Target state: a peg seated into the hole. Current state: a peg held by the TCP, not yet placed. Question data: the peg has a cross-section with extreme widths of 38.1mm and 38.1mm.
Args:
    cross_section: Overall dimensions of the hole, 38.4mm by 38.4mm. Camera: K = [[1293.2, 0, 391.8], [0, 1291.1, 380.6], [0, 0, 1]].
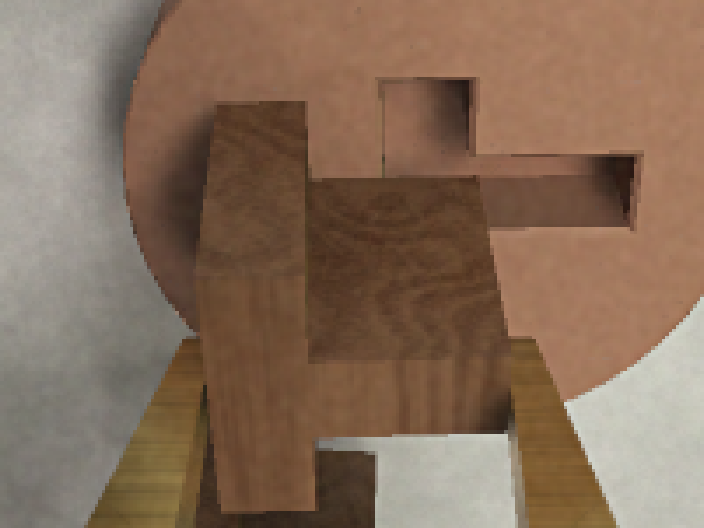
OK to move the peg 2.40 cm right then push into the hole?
No. Tilt the peg's back end 3 deg left, pivoting on its leading end. Then make that move, and guide it straight in.

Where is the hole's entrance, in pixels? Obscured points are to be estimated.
[507, 196]

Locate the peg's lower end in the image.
[351, 213]

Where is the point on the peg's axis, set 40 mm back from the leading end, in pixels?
[358, 377]

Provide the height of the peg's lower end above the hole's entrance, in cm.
0.30 cm

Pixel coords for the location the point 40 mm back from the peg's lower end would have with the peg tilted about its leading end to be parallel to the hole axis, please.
[344, 377]

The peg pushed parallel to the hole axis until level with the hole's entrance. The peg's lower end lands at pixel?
[352, 203]
